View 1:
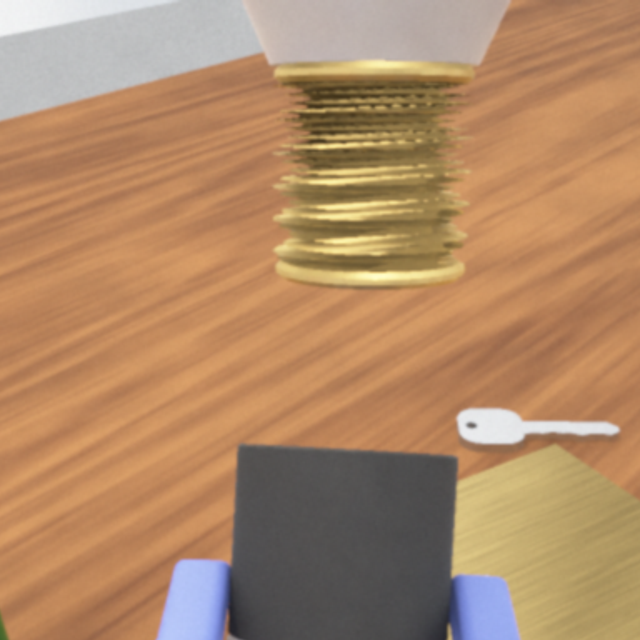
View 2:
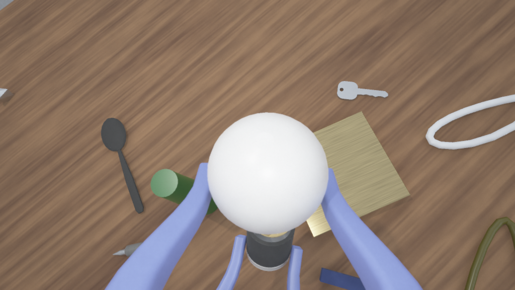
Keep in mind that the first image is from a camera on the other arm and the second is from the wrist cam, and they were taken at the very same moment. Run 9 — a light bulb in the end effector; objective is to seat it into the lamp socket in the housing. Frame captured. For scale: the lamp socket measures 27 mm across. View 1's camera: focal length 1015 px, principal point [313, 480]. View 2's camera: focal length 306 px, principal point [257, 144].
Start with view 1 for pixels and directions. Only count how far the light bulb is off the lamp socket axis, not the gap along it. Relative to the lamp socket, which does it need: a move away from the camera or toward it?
away
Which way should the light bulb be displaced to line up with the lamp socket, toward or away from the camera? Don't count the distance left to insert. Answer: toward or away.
away
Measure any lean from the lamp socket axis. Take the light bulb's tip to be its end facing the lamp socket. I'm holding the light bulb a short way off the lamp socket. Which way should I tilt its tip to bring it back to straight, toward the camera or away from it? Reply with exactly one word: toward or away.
toward
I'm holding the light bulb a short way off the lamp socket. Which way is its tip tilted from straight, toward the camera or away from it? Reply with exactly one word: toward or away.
away
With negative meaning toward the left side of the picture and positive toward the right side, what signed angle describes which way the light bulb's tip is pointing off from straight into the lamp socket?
+2°
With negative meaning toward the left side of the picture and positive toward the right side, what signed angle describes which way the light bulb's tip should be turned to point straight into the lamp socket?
-2°
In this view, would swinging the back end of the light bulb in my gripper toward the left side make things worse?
Yes
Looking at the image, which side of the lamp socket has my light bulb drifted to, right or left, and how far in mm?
Right, 1.6 mm
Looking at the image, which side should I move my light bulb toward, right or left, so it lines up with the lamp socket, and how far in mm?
Left, 1.6 mm
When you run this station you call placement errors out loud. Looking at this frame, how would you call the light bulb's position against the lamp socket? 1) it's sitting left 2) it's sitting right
2
